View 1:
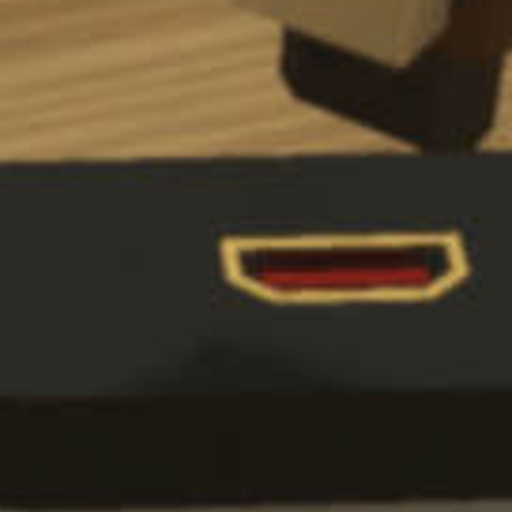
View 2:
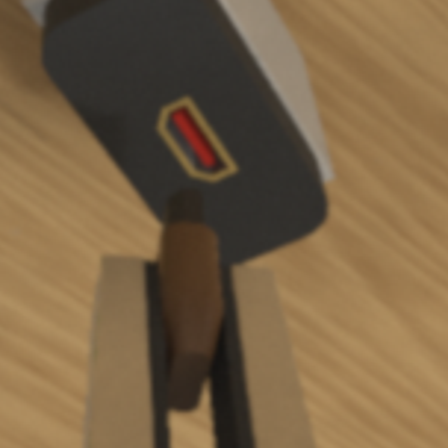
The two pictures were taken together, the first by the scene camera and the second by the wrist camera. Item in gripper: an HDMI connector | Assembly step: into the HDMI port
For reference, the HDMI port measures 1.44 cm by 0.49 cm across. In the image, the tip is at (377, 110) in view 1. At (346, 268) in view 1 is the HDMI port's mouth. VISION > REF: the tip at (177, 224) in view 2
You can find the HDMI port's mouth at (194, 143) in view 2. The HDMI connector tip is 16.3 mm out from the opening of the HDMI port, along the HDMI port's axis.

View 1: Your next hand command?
Turn the HDMI connector 37 degrees anticlockwise, as seen from its back end. Move the HDMI connector 0.7 mm to the left and 3.8 mm away from the viewer. Then guide it straight in.
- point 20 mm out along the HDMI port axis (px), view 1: (376, 26)
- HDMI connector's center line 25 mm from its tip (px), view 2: (185, 360)
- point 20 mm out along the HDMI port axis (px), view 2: (204, 232)
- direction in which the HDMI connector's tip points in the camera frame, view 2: [0.02, -0.61, 0.79]
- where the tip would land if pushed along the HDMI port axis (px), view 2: (171, 153)
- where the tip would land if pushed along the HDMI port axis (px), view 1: (352, 305)
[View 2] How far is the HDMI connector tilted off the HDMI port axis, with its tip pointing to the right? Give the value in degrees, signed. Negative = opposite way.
+1
